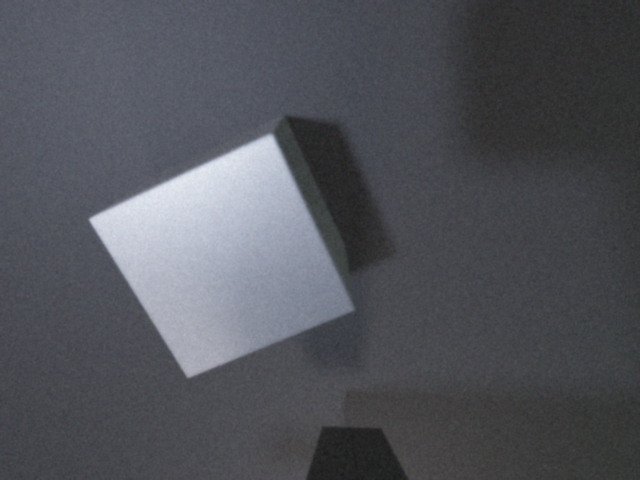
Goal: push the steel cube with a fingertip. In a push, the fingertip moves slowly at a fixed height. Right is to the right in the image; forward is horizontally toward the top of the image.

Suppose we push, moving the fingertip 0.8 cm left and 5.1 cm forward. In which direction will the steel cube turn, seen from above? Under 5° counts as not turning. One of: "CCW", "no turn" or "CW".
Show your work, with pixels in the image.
The push goes from (349, 453) to (311, 224).
In the image, it goes mostly up.
The center of mass is at (240, 235). Projected to the push's height, it's at (241, 231).
The push's line passes right of the center of mass.
Pushing up, right of the center of mass, turns it counterclockwise.
Answer: CCW
